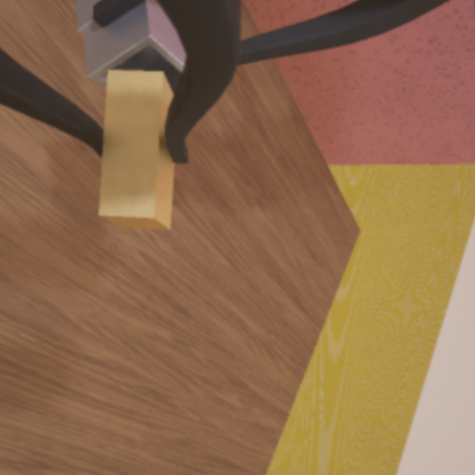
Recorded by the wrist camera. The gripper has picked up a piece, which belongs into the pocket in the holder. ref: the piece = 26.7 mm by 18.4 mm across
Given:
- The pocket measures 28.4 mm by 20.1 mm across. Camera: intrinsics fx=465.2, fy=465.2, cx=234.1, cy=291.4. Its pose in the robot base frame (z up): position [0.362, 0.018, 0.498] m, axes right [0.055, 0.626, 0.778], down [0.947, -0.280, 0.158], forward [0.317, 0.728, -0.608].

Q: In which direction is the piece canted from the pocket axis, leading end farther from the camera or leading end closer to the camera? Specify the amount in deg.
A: 14.5° closer
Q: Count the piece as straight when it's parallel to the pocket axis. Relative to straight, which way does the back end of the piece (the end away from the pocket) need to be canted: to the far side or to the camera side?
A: Camera side
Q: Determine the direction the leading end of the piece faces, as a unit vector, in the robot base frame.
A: [-0.94, 0.32, -0.11]
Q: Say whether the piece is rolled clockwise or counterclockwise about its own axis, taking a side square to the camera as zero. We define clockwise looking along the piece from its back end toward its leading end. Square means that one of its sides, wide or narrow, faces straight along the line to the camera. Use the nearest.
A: counterclockwise
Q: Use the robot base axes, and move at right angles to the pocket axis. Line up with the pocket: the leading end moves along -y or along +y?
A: +y
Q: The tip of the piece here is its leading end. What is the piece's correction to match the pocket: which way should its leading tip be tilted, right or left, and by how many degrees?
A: Left, 9.5 degrees
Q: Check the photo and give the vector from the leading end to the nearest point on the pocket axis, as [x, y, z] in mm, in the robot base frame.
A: [2.5, 5.2, -0.7]
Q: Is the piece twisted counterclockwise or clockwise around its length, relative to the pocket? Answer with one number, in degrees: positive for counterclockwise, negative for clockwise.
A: -28.1
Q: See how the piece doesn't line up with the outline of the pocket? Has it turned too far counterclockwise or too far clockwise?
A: clockwise
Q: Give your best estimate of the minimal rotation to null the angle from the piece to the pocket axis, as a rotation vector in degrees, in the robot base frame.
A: [-5, -16, -4]
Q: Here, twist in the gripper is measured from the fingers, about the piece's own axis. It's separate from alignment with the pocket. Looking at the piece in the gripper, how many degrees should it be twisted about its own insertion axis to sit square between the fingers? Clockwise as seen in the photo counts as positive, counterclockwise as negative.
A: 3.7°
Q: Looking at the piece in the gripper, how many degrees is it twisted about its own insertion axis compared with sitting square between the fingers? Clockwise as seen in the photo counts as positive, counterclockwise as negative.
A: -3.7°
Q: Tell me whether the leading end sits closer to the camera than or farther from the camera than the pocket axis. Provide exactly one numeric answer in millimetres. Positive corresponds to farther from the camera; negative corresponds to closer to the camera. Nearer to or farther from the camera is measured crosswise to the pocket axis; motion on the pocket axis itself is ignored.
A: -4.7
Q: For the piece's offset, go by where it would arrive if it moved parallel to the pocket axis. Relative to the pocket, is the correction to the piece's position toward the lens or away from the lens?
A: Away from the lens
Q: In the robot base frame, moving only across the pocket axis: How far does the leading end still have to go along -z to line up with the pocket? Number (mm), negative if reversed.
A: +0.7
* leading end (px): (145, 88)
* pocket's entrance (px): (154, 85)
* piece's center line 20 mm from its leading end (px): (142, 145)
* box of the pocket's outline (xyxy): [106, 50, 199, 114]
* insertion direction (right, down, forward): [-0.13, -0.96, 0.23]
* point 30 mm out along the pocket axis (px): (162, 158)
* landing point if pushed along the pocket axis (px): (144, 77)
